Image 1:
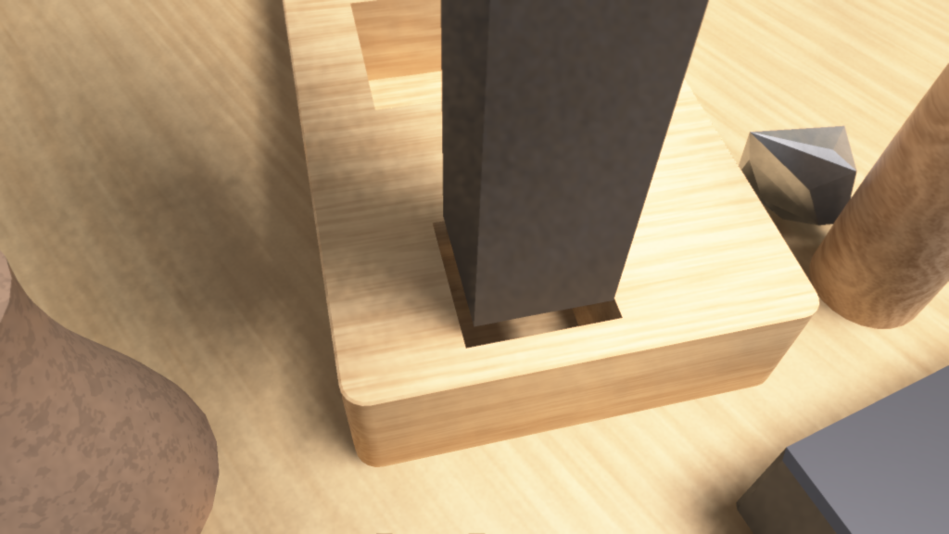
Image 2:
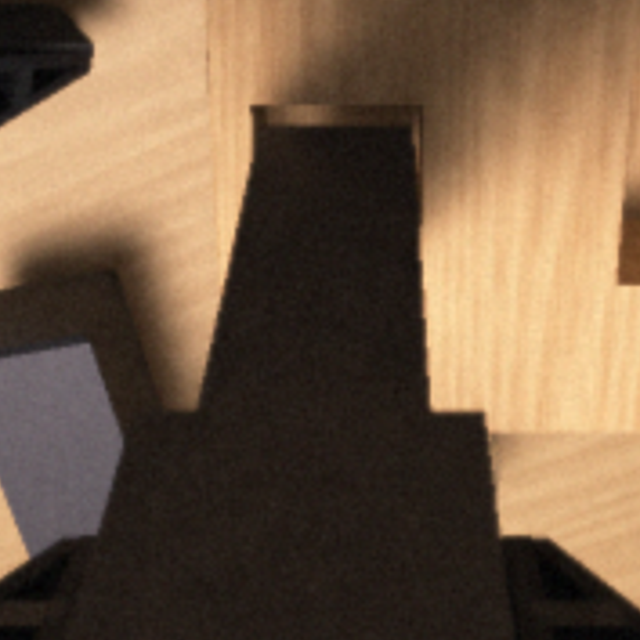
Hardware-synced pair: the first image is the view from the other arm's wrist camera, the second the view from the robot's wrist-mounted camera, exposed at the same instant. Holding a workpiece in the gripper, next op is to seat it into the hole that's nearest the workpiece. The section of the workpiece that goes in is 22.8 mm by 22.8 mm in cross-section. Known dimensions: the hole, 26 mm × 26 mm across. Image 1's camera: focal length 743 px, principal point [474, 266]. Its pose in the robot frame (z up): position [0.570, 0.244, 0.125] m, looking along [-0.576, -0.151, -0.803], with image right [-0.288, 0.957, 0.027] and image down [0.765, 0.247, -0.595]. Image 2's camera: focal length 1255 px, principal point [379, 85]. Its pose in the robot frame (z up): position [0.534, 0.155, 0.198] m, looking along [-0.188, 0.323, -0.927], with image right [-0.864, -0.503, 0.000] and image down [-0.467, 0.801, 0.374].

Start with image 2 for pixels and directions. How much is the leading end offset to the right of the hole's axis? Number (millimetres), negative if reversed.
0.0
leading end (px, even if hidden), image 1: [524, 260]
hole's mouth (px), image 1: [523, 268]
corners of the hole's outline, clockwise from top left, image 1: [432, 222], [573, 199], [622, 318], [465, 348]
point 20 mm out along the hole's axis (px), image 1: [534, 187]
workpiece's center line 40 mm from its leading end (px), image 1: [551, 64]
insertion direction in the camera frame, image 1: [-0.03, 0.59, 0.80]
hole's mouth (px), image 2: [338, 183]
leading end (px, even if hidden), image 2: [337, 189]
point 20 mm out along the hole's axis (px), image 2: [333, 247]
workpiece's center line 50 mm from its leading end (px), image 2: [324, 385]
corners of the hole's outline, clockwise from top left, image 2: [250, 105], [423, 105], [421, 257], [256, 257]
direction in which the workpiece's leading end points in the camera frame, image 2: [0.00, -0.37, 0.93]
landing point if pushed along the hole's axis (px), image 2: [338, 183]
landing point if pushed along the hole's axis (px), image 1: [523, 268]
